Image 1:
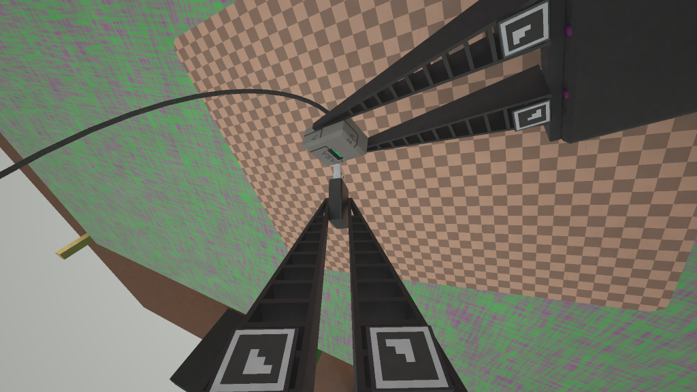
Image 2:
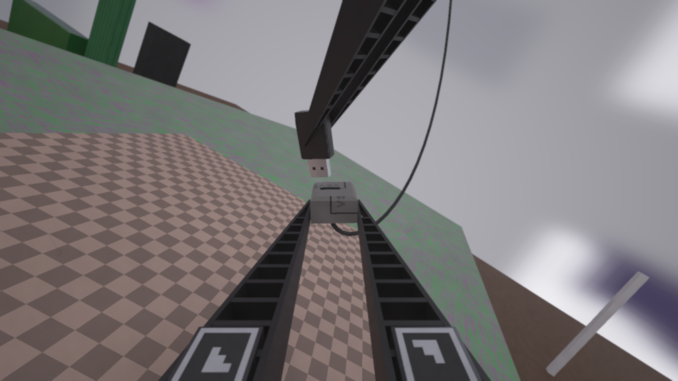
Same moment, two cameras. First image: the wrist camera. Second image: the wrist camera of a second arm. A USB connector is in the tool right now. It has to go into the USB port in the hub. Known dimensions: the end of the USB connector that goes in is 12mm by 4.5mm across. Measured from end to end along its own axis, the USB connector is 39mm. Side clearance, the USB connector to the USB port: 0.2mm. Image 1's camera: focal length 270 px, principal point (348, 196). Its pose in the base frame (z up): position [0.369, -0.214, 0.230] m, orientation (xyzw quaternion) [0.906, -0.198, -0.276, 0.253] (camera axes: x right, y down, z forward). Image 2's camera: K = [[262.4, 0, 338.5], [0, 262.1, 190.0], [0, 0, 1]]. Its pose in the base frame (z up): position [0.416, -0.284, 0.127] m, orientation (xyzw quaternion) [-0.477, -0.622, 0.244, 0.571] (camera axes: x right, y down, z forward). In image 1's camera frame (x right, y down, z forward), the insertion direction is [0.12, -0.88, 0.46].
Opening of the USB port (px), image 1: (335, 154)
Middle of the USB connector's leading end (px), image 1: (339, 168)
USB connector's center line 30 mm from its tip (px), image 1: (339, 210)
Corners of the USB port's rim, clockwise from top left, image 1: (326, 150), (332, 148), (343, 158), (338, 160)
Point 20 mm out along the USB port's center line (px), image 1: (331, 179)
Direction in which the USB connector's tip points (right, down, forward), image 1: [-0.02, -0.91, 0.42]
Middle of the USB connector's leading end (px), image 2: (320, 176)
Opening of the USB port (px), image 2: (329, 188)
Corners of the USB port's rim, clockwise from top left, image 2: (320, 187), (339, 187), (340, 189), (319, 189)
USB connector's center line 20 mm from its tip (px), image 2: (316, 143)
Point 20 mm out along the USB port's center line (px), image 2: (329, 156)
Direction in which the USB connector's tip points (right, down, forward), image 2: [0.11, 0.92, 0.39]
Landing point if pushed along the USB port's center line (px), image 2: (321, 188)
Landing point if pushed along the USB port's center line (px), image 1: (340, 158)

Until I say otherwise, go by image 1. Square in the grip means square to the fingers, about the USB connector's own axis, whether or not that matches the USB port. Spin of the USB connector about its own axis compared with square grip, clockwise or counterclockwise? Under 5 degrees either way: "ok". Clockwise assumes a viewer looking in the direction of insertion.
Counterclockwise

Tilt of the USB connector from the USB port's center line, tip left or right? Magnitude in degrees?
Left, 8 degrees

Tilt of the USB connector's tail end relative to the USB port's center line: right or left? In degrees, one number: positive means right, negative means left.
8

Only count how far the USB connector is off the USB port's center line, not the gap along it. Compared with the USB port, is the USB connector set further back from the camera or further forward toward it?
Further back

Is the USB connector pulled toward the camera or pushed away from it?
pushed

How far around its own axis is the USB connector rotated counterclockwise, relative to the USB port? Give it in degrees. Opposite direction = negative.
-21

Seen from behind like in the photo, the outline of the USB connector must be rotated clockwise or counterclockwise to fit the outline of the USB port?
counterclockwise

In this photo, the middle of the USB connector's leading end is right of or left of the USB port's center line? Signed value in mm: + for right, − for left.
3.9
